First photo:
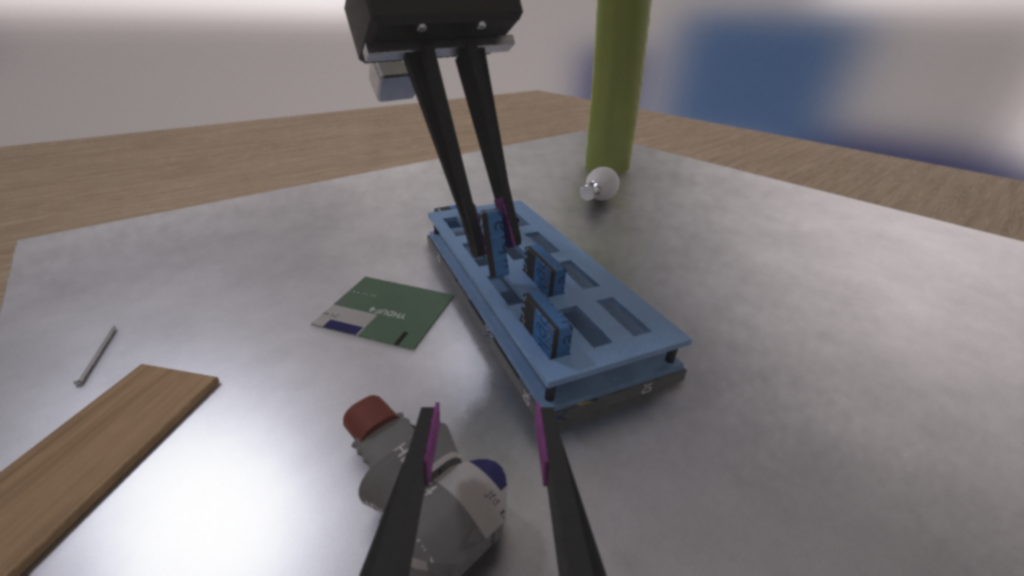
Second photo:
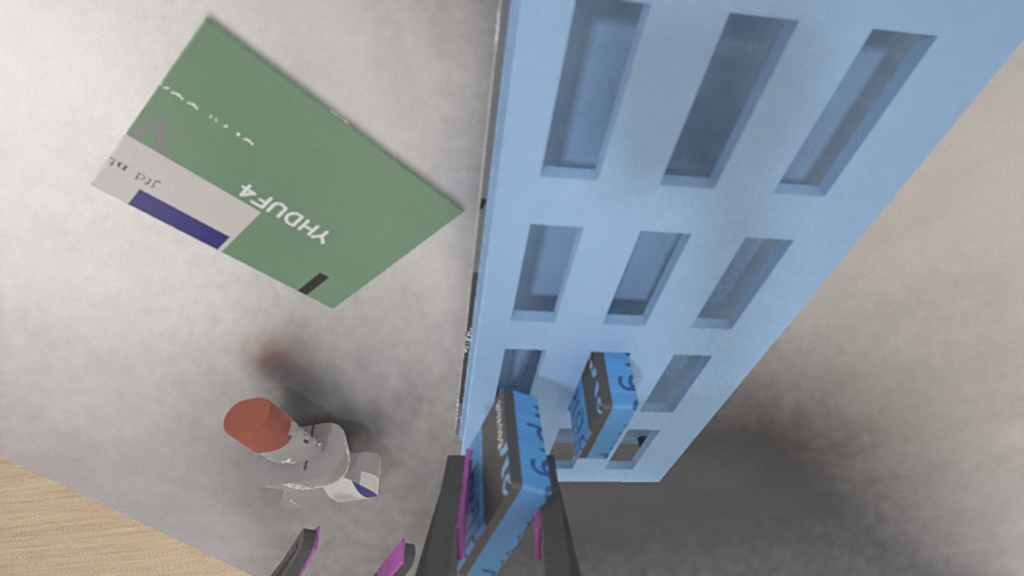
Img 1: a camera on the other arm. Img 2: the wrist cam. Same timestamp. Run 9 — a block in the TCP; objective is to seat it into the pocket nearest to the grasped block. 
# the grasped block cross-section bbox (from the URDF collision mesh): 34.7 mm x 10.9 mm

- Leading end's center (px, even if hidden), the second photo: [495, 433]

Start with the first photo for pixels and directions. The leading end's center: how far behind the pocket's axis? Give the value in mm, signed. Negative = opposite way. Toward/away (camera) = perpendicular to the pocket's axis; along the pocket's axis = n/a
-5.8

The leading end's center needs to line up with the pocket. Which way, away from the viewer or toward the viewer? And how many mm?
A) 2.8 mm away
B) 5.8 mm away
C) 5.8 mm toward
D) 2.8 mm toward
B

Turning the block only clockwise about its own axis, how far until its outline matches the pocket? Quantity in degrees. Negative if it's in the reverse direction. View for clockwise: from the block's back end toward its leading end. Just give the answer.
-19

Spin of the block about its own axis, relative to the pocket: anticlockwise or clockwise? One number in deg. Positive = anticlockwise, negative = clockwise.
-19

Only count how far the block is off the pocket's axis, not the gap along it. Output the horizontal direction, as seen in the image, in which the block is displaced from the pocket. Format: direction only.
left

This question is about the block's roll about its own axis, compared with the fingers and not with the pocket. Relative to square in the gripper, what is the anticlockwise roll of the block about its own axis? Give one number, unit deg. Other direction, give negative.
-25
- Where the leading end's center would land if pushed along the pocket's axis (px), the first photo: [497, 293]
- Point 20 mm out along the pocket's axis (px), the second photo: [521, 441]

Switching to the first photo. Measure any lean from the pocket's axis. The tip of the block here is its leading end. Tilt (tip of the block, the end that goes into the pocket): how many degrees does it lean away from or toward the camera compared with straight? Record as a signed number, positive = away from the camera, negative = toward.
-19°

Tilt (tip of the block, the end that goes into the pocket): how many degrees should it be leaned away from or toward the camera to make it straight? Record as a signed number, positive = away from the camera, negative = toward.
19°
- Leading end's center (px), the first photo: [498, 270]
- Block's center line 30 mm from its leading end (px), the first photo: [491, 220]
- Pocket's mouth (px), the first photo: [506, 288]
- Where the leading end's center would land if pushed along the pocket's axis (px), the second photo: [494, 386]
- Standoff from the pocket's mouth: 16.2 mm
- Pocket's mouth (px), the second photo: [517, 381]

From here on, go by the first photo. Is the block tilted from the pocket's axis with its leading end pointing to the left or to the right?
Right
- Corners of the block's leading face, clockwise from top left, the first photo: [489, 266], [504, 264], [508, 275], [491, 277]
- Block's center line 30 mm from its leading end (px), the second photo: [499, 516]

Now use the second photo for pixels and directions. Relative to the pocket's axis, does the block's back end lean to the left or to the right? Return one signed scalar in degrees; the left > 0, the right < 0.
-1

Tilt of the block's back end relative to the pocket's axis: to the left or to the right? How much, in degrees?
Right, 1 degree
